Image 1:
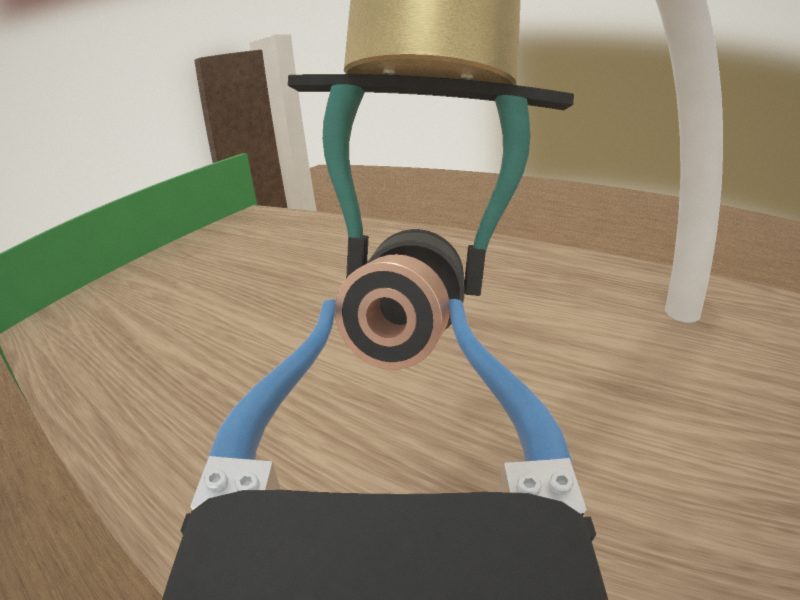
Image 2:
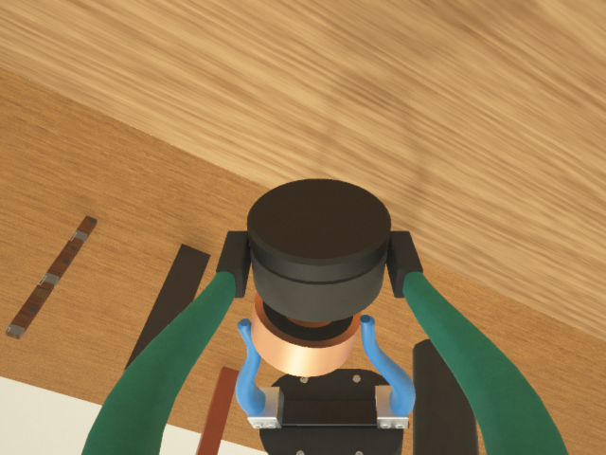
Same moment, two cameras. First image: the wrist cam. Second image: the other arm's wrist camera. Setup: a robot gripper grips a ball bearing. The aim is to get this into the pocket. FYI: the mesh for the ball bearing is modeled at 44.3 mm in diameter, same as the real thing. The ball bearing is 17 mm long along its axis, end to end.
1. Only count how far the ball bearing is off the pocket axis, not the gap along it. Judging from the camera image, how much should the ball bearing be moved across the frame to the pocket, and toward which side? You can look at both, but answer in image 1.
3.6 mm toward the right

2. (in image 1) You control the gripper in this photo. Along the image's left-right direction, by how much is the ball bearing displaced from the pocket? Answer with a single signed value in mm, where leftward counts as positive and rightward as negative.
+3.6 mm

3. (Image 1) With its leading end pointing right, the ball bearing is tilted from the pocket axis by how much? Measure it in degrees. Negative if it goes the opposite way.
+10

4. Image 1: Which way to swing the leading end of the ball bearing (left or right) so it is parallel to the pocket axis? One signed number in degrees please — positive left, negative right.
+10
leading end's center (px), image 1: (398, 306)
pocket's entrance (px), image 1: (411, 292)
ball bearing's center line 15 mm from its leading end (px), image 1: (387, 316)
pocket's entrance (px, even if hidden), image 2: (318, 272)
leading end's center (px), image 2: (308, 304)
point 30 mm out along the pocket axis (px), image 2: (317, 323)
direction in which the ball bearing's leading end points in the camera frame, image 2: [0.17, -0.81, -0.56]
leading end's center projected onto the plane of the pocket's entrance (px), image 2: (308, 271)
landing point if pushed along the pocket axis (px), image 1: (403, 291)
